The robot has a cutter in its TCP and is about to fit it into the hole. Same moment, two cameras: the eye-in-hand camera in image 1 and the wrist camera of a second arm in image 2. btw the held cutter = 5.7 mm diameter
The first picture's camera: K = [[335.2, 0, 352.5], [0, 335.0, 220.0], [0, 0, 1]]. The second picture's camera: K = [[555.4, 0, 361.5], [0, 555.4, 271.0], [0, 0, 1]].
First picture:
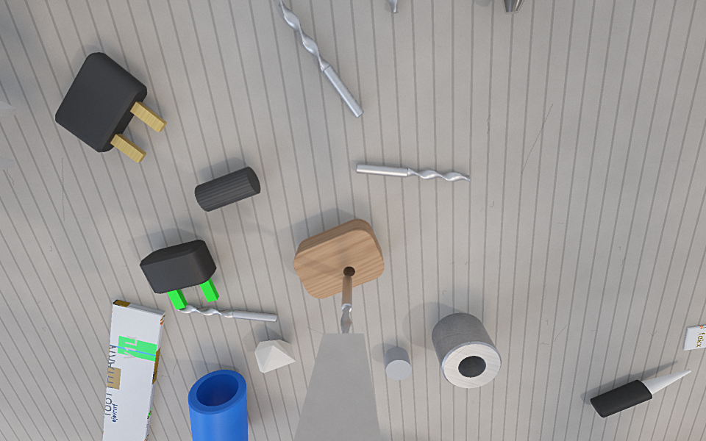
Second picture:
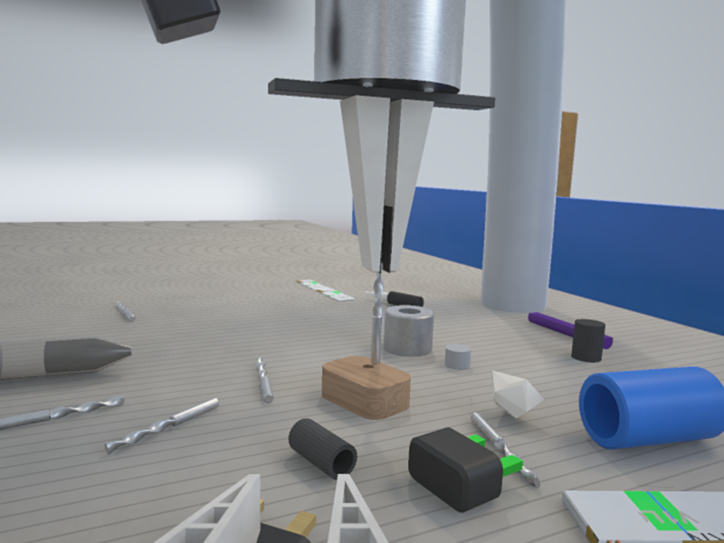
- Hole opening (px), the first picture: (349, 271)
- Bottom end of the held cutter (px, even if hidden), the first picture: (347, 279)
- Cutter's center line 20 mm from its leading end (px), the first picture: (347, 298)
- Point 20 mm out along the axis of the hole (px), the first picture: (348, 289)
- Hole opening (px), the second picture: (368, 366)
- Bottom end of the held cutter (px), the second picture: (375, 363)
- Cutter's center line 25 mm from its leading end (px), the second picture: (376, 323)
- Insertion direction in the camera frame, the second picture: [-0.03, 0.98, 0.18]
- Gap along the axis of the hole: 1.8 mm
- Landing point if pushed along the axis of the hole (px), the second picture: (375, 366)
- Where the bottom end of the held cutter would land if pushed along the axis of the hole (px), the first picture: (347, 277)
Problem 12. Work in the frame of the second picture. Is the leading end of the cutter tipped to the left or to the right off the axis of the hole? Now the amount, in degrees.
0 degrees
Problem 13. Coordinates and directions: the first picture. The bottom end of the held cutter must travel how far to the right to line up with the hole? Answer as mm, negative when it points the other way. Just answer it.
0.9
